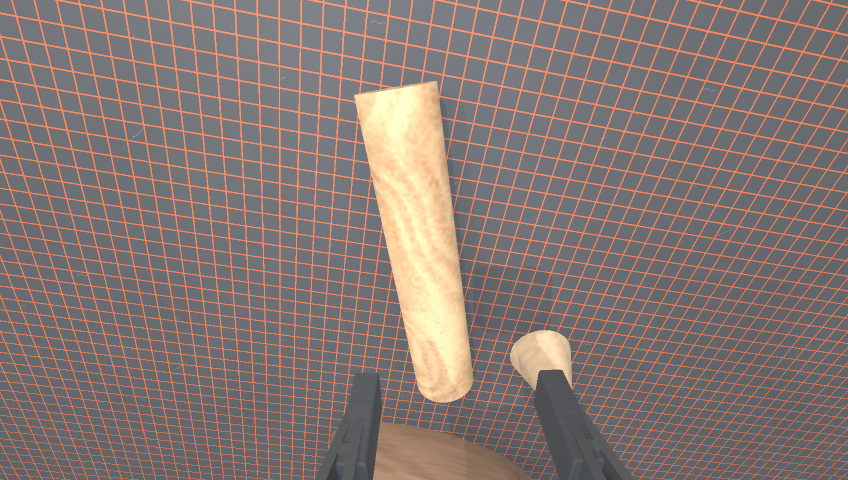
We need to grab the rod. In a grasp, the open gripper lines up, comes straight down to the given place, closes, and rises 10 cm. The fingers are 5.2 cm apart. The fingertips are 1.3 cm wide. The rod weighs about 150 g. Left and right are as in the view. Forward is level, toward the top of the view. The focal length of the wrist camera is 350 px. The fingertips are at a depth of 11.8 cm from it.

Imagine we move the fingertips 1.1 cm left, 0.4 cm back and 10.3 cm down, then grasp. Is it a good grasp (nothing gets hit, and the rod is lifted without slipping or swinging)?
Yes

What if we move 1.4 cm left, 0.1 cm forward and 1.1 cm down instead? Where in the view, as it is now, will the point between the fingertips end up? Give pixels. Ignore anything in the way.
(417, 362)

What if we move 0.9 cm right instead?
(485, 387)

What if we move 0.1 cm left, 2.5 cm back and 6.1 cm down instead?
(443, 327)

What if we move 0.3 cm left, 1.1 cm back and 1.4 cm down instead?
(445, 378)

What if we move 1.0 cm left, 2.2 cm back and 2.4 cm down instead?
(427, 380)

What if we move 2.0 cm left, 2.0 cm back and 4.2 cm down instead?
(405, 346)
